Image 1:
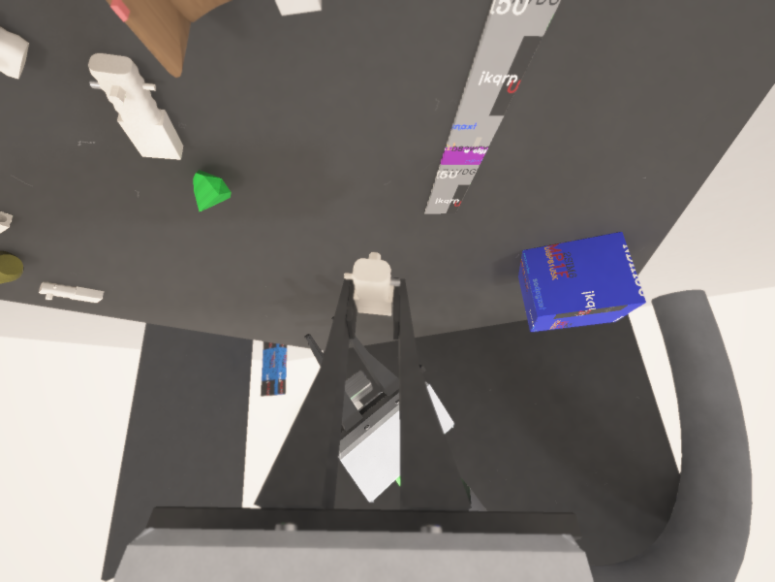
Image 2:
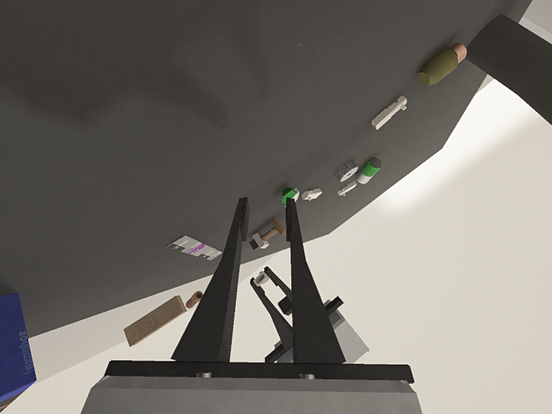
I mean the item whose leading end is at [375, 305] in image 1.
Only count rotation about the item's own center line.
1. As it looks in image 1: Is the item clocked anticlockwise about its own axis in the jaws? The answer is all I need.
No
